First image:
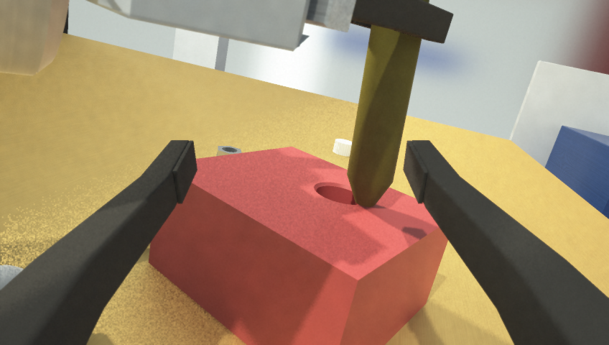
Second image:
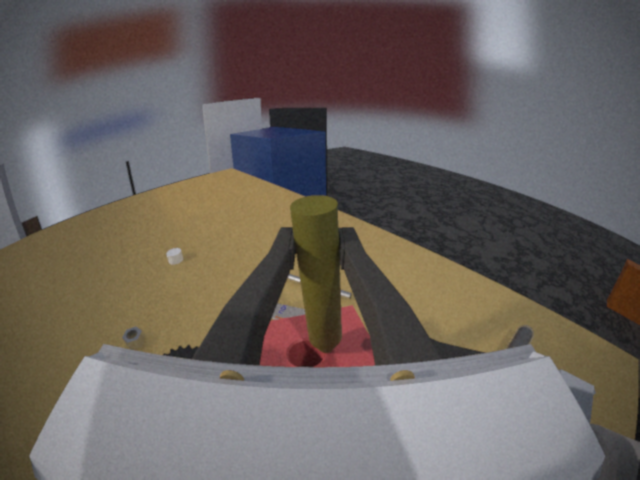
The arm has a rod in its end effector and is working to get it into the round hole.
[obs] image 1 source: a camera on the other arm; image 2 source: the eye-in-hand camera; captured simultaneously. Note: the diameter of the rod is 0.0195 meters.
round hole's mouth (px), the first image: x=340, y=192
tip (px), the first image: x=365, y=202
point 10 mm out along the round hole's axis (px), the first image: x=346, y=172
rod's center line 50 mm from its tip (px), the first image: x=386, y=86
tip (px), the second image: x=326, y=347
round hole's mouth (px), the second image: x=306, y=352
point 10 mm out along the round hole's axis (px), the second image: x=305, y=342
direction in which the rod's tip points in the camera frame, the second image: [0.07, 0.84, 0.54]
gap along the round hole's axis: 0.5 mm
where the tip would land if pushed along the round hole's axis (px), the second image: x=326, y=348
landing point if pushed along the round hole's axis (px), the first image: x=364, y=203
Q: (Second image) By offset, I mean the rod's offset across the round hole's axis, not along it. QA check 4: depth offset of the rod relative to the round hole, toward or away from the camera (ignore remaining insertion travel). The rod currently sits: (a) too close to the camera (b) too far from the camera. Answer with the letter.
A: b
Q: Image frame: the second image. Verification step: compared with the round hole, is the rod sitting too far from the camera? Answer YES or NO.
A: YES
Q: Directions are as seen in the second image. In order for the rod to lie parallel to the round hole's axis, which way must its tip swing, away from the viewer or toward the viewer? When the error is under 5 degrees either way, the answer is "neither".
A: neither
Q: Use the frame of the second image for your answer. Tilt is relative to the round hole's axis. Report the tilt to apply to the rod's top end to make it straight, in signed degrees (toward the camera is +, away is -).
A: -3°
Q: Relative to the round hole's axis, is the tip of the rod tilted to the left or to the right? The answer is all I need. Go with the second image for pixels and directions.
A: right
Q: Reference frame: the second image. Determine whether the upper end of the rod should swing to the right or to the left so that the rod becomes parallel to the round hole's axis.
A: right
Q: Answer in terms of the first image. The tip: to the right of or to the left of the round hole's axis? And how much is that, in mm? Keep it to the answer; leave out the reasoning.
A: right, 11.3 mm
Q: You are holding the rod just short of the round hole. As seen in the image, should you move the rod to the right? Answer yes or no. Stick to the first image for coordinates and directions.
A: No
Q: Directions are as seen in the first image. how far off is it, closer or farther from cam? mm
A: closer, 5.8 mm
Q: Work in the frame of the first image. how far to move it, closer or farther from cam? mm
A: farther, 5.8 mm
